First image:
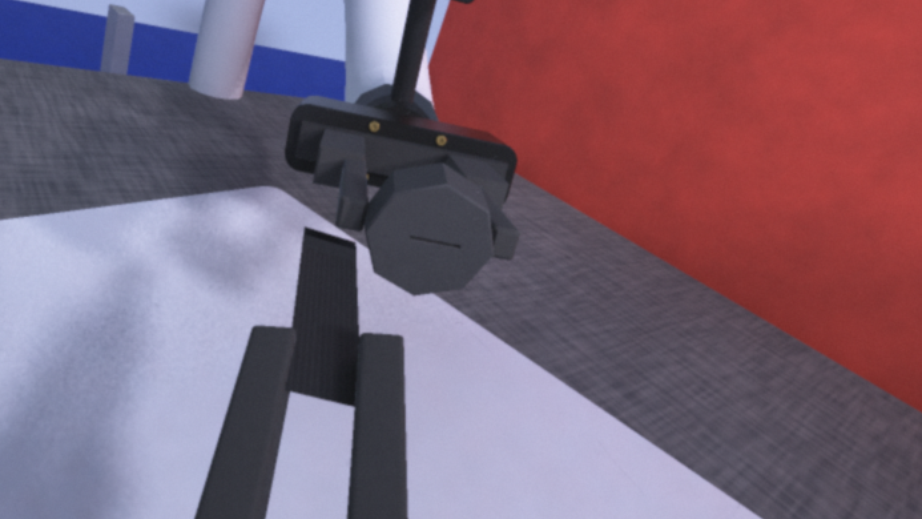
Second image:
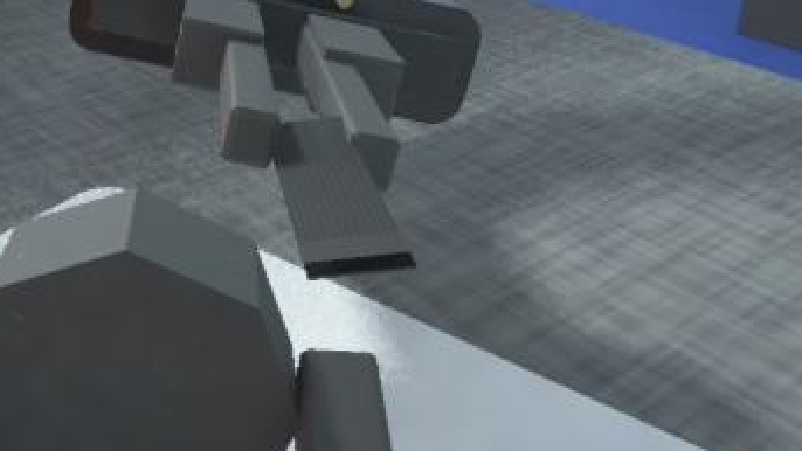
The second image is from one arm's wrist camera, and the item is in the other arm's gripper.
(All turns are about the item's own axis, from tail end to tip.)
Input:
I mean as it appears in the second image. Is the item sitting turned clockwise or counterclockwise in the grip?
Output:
counterclockwise
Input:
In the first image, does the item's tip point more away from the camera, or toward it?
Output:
away
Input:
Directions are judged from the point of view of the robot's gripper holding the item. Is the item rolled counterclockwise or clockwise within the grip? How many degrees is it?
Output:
18° clockwise
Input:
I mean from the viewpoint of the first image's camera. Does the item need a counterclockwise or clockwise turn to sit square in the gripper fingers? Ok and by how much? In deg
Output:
18° counterclockwise
